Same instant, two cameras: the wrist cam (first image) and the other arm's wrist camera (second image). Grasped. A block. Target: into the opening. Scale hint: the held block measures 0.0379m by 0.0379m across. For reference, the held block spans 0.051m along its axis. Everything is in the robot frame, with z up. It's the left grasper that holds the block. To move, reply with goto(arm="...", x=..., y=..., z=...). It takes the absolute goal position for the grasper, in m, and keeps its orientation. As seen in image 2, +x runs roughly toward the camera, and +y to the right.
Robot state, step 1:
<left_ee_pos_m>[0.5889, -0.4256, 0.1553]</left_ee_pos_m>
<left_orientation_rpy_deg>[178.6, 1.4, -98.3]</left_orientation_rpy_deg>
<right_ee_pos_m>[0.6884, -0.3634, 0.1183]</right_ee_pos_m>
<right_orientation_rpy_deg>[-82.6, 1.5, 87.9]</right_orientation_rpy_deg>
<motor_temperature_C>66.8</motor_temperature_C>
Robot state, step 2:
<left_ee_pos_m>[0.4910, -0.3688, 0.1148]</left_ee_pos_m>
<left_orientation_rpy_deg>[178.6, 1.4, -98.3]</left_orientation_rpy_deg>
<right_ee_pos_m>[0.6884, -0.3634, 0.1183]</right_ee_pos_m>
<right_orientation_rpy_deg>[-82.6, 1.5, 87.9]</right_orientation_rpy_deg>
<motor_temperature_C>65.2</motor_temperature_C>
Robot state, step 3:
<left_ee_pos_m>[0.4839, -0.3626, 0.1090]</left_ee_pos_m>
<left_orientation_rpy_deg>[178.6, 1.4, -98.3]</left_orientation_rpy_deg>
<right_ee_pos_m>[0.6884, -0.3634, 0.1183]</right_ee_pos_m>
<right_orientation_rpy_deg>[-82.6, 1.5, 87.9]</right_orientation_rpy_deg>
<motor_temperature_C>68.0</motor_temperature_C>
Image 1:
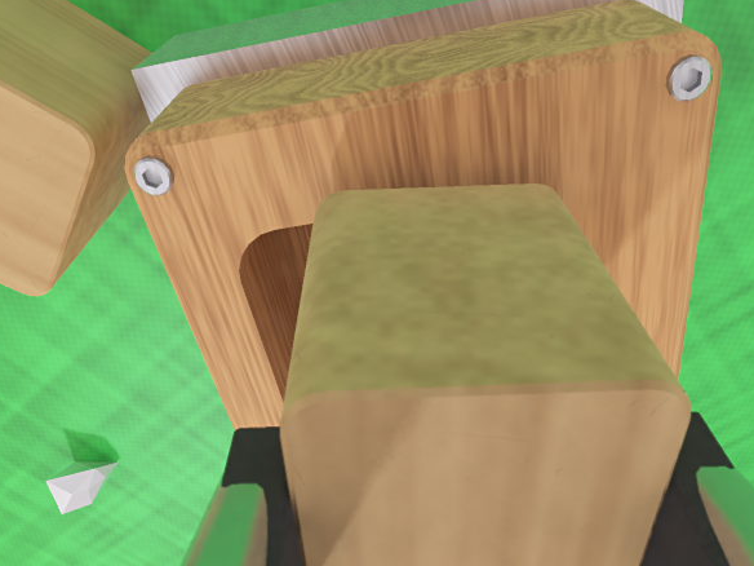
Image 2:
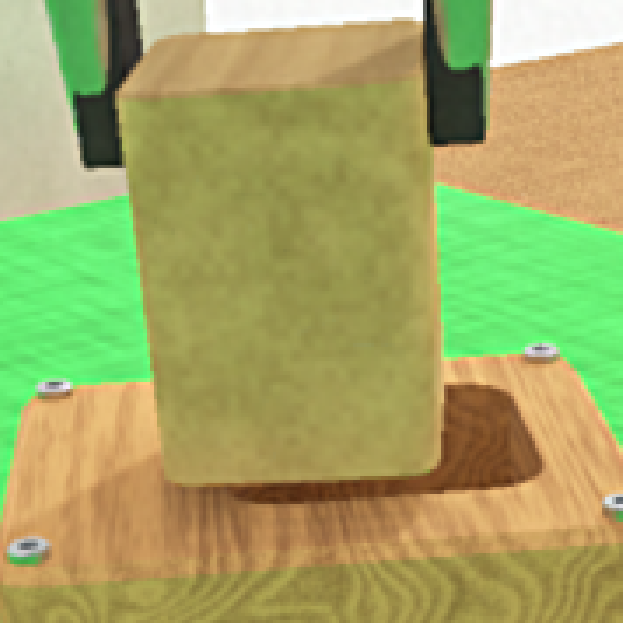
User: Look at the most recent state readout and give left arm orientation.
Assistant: [178.6, 1.4, -98.3]
